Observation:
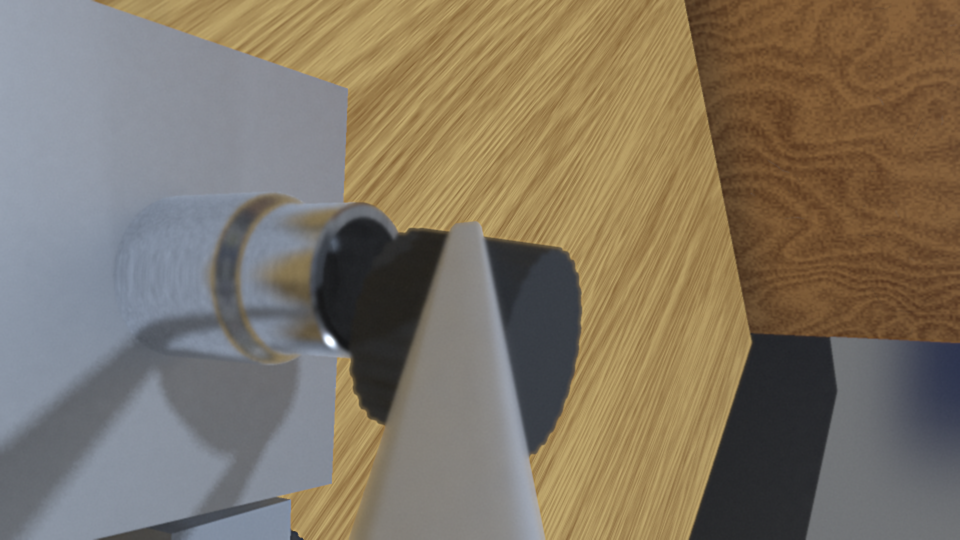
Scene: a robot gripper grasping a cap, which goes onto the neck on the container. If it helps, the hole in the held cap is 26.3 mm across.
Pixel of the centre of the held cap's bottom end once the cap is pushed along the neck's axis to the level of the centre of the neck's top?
(369, 324)
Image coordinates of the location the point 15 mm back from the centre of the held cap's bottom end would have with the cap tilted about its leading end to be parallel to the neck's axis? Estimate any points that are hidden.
(486, 330)
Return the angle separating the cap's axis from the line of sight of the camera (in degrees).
61
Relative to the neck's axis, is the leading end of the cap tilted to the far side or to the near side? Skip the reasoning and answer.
near side
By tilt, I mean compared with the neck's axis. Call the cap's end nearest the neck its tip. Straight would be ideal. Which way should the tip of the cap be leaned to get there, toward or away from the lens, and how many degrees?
Away from the lens, 6°
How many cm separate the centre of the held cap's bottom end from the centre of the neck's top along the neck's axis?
0.73 cm
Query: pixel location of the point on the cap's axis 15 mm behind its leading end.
(489, 342)
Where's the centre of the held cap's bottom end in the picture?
(406, 326)
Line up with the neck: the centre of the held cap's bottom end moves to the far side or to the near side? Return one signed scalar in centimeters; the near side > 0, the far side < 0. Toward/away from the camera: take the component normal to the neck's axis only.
0.19
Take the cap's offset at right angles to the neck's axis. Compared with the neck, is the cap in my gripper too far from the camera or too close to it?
It's too far from the camera.
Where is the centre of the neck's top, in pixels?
(364, 280)
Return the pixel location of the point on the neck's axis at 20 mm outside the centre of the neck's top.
(468, 283)
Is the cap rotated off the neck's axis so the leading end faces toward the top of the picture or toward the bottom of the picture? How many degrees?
7° up
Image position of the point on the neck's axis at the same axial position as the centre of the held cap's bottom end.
(401, 281)
